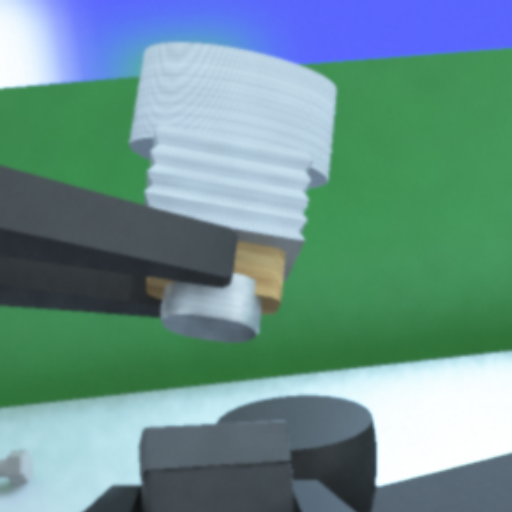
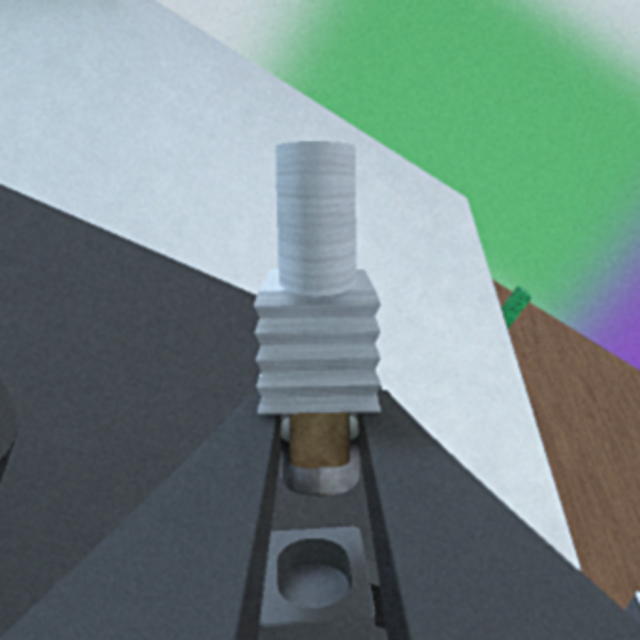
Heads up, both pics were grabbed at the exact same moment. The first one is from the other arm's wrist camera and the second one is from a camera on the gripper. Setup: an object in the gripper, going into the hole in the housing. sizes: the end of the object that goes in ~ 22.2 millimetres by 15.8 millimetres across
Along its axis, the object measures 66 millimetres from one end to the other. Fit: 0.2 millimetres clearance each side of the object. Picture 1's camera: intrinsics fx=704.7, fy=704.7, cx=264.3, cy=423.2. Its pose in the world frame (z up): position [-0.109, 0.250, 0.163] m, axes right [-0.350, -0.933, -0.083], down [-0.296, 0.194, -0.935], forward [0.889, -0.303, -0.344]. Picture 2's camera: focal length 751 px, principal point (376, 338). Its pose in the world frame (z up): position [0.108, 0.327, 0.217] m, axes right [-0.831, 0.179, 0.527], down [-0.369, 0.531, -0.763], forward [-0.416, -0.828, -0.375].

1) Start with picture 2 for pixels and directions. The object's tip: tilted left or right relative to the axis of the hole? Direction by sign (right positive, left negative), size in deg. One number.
0
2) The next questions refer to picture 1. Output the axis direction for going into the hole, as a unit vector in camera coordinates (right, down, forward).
[0.09, 0.98, -0.18]
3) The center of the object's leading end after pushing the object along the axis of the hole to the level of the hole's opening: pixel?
(217, 431)
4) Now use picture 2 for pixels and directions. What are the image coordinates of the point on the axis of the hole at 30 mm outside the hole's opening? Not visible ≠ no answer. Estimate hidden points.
(312, 452)
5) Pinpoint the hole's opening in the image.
(313, 570)
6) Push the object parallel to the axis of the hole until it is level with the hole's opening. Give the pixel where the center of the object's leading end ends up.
(320, 565)
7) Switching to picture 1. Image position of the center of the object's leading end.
(209, 328)
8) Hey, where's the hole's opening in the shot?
(209, 433)
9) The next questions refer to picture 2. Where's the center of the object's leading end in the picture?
(320, 475)
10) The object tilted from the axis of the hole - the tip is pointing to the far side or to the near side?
Near side
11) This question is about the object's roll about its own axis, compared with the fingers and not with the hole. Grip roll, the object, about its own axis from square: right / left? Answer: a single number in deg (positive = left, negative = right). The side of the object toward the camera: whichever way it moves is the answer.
0
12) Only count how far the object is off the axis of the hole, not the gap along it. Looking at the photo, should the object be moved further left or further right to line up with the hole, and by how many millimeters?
Further left, 1.5 mm
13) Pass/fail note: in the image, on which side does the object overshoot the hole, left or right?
Right
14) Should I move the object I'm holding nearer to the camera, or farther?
I should move it nearer.
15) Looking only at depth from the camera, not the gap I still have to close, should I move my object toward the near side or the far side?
Toward the near side.
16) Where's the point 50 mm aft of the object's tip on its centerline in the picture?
(316, 234)
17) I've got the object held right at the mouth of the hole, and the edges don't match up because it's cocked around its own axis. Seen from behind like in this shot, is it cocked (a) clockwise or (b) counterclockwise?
a
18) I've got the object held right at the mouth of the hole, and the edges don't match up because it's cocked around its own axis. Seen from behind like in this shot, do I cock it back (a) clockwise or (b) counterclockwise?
b
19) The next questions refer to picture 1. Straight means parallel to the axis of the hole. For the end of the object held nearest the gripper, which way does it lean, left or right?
right
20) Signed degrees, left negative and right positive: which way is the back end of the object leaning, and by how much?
+11°
